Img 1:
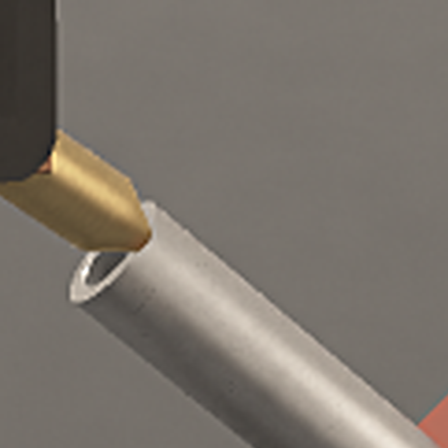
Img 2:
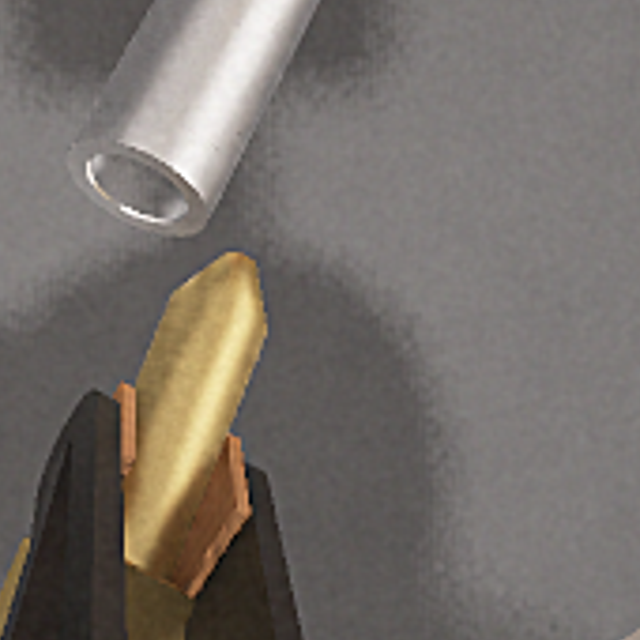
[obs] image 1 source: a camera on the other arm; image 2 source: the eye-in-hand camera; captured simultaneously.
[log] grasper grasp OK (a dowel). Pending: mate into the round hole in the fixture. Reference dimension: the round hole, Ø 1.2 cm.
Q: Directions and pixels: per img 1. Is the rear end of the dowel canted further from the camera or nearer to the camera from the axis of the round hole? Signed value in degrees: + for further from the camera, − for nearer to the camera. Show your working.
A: Tip at [142, 240]
10 mm back along its center line: [84, 200]
If it were straight, that would be at [86, 193]
The difference has a component of 2.2 px nearer to the camera
At about 2.13 px/mm, that's 2.2 / 2.13 = 1.0 mm
Its rear end leans asin(1.0 / 10) = 6° that way, so its tip points further from the camera
So: -6

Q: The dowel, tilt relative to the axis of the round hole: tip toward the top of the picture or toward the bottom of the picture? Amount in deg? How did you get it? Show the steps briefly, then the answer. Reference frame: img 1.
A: Tip at [142, 240]
10 mm back along its center line: [84, 200]
If it were straight, that would be at [86, 193]
The difference has a component of 6.9 px toward the bottom of the picture
At about 7.73 px/mm, that's 6.9 / 7.73 = 0.9 mm
Its rear end leans asin(0.9 / 10) = 5° that way, so its tip points toward the top of the picture
So: 5° up

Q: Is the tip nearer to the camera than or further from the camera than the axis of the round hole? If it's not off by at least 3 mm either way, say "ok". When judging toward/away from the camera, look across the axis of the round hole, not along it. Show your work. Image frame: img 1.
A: Img 1: tip at [142, 240], round hole at [112, 251]
Img 2: tip at [240, 259], round hole at [136, 189]
Let g be the gap along the axis, d the offset away from img 1's camera, and s the offset downward in img 1
s ≈ -3.8 mm
In img 1 it looks -2.1 mm out along the axis: 0.95 g + 0.3 d = -2.1
In img 2 it looks 13.9 mm across the axis (right is positive): -0.98 d - 0.22 s = 13.9
Solving: g = 2.0 mm, d = -13.3 mm
So: nearer
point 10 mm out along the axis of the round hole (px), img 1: [58, 206]
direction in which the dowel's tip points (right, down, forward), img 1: [0.75, 0.51, 0.43]
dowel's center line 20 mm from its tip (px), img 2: [175, 422]
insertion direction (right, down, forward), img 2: [0.42, -0.81, 0.42]
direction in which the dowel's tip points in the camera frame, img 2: [0.37, -0.87, 0.32]
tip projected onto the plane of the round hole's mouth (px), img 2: [247, 245]
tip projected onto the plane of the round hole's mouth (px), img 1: [153, 249]
